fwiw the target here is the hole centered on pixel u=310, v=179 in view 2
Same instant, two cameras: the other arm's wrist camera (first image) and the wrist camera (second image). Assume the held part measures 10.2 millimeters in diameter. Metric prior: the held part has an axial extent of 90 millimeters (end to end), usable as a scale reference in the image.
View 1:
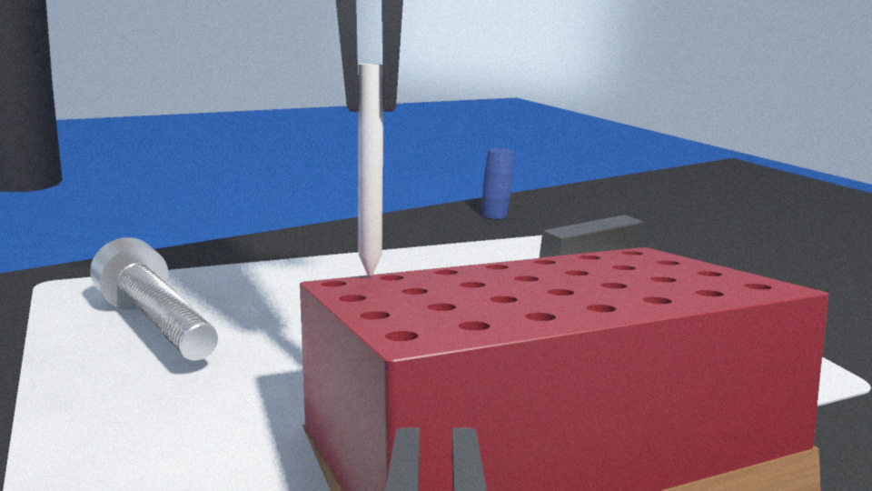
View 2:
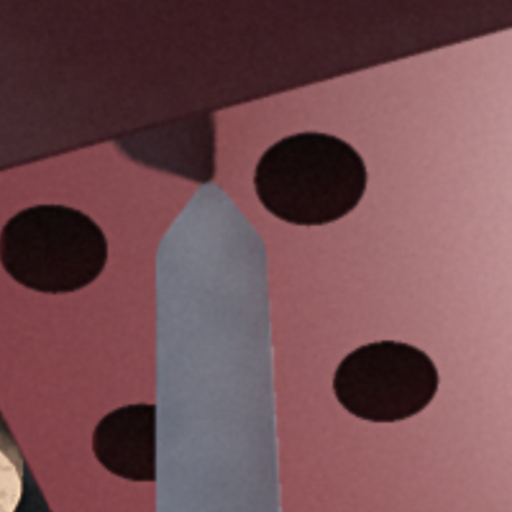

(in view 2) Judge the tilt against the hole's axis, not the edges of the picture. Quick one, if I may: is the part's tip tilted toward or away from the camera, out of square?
Toward
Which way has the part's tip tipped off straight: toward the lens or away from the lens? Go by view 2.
Toward the lens, by 5°.
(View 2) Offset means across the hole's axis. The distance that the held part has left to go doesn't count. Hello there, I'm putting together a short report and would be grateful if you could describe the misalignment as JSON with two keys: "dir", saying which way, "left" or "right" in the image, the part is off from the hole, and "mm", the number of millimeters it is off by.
{"dir": "left", "mm": 10}
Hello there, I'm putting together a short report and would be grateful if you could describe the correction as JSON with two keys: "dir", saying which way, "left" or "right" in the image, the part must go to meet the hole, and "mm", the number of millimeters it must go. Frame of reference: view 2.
{"dir": "right", "mm": 10}
